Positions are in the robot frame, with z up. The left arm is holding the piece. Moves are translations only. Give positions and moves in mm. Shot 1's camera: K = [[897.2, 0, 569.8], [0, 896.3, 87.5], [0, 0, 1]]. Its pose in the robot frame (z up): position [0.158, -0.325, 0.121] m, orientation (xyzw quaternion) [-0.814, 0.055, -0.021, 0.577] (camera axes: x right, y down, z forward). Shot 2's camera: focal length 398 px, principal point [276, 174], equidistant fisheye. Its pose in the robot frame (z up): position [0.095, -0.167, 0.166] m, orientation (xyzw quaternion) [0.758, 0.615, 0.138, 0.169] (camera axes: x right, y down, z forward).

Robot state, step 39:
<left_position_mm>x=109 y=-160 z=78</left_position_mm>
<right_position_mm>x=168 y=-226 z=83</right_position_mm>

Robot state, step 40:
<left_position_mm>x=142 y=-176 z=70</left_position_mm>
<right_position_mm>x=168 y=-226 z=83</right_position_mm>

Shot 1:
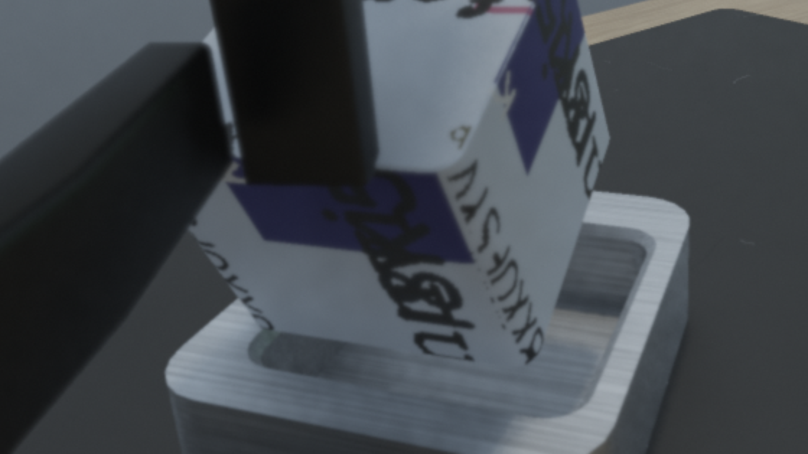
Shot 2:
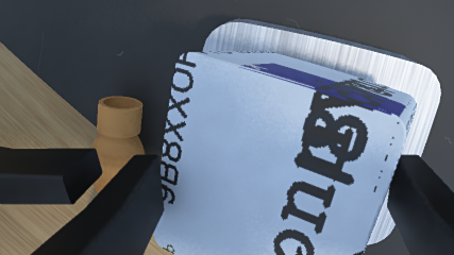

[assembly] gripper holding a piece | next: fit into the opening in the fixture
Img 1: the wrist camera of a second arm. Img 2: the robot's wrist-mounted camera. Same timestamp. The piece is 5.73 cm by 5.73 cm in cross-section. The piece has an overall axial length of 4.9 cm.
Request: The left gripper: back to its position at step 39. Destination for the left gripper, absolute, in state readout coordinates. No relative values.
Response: x=109 y=-160 z=78
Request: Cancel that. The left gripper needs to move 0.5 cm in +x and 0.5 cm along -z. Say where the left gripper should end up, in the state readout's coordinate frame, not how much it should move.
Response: x=147 y=-176 z=65
